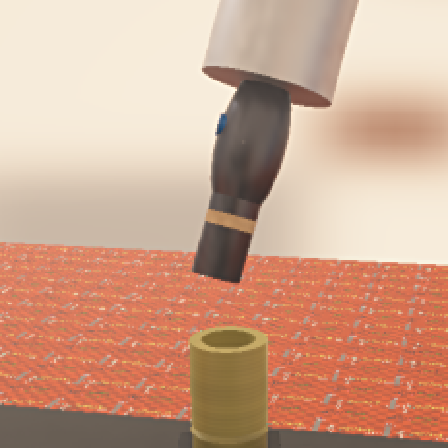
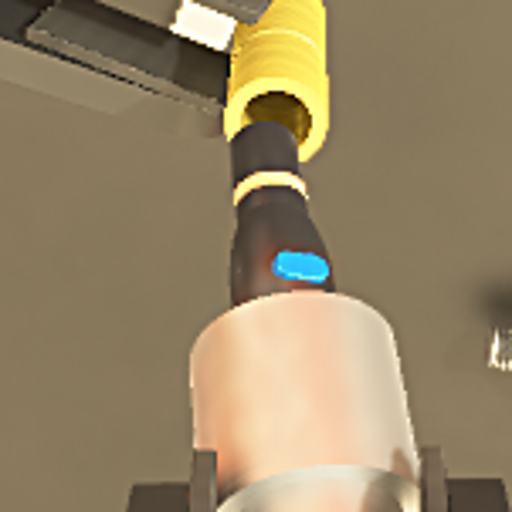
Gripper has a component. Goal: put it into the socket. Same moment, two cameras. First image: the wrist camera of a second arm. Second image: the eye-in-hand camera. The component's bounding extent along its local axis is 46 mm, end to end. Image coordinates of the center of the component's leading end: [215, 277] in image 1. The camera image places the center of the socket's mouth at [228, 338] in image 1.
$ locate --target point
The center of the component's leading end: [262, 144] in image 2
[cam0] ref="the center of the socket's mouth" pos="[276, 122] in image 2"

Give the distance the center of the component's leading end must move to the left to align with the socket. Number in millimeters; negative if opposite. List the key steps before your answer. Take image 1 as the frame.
Leading end at [215, 277], socket at [228, 338]
Gap along the axis ≈ 7.4 mm
Pushed straight in, it lands at [216, 343]
Its miss has a component of 12.2 px to the left
Scale that way ≈ 9.09 px/mm
Offset = 12.2 / 9.09 = 1.3 mm
So: -1.3
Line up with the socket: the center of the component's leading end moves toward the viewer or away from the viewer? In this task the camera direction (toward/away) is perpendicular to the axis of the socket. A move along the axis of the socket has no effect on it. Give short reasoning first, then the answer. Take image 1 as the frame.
Image 1: leading end at [215, 277], socket at [228, 338]
Image 2: leading end at [262, 144], socket at [276, 122]
Let g be the gap along the axis, d the offset away from image 1's camera, and s the offset to the right in image 1
s ≈ -1.3 mm
In image 1 it looks 6.5 mm out along the axis: 0.94 g + 0.34 d = 6.5
In image 2 it looks -1.0 mm across the axis (right is positive): 0.97 d - 0.26 s = -1.0
Solving: g = 7.4 mm, d = -1.4 mm
So: away
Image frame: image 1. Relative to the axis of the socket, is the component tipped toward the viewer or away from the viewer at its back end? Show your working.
If it were straight, the component would be seen about 74° from end-on
It's seen about 87° from end-on
Its back end leans 87 - 74 = 13° away from the viewer, so its leading end points toward the viewer
So: away
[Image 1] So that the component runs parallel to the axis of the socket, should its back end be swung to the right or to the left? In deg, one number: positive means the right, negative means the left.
-16
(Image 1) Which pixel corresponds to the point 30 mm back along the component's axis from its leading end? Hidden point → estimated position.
[286, 11]
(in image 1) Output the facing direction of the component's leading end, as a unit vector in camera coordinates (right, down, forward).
[-0.26, 0.97, -0.04]
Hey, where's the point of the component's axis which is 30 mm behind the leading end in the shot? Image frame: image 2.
[306, 458]
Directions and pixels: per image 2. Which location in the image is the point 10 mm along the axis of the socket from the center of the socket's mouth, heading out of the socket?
[273, 177]
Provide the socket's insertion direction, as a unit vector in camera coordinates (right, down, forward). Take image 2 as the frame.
[-0.04, -0.44, 0.90]
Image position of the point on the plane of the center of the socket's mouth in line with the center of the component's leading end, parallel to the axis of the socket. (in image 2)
[264, 104]
